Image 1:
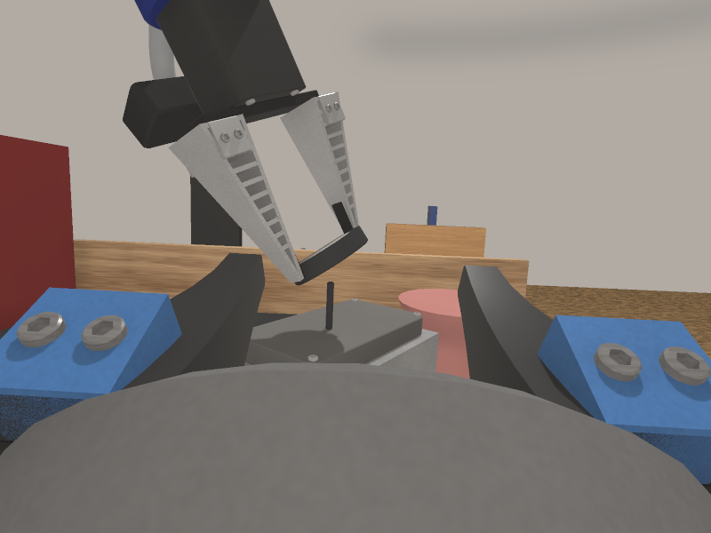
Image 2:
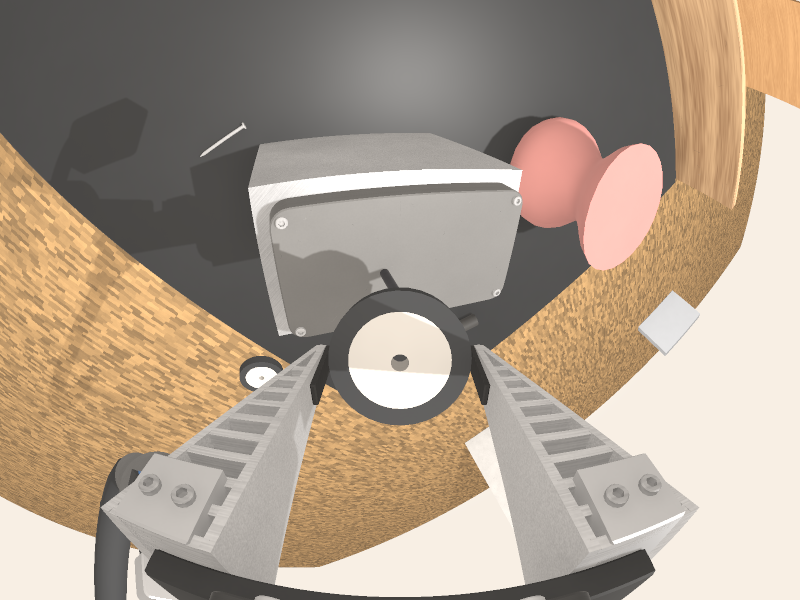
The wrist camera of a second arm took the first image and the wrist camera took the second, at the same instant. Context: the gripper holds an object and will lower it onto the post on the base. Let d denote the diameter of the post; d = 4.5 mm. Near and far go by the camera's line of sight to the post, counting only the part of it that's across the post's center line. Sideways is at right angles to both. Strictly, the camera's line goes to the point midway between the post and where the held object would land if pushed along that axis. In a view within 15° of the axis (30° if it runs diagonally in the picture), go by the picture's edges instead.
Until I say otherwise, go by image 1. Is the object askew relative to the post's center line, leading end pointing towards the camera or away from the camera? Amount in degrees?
3.7° towards
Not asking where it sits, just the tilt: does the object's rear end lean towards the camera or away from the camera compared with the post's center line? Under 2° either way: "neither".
away
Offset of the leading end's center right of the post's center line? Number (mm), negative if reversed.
0.8
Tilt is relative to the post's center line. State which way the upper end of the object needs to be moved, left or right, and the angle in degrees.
Right, 34.5 degrees
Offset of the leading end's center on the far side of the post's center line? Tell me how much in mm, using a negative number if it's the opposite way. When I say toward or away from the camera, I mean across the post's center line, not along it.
-11.2
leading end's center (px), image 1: (332, 262)
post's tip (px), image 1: (330, 281)
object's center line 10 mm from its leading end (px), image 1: (323, 248)
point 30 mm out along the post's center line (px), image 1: (332, 234)
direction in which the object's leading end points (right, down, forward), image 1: [0.53, 0.84, 0.09]
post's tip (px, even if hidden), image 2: (407, 311)
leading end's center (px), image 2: (400, 353)
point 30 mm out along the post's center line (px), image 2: (439, 364)
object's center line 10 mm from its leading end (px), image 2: (400, 362)
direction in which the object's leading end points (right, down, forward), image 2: [0.00, -0.15, 0.99]
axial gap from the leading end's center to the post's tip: 14.2 mm
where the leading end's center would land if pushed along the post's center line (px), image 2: (388, 329)
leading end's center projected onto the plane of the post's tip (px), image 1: (331, 285)
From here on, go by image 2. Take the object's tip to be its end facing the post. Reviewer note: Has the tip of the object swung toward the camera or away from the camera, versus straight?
The tip has swung 34.2° away from the camera.
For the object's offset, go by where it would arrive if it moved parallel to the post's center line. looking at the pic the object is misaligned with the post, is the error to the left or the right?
to the left
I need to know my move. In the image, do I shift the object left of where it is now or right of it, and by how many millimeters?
Right of it, 10.5 mm
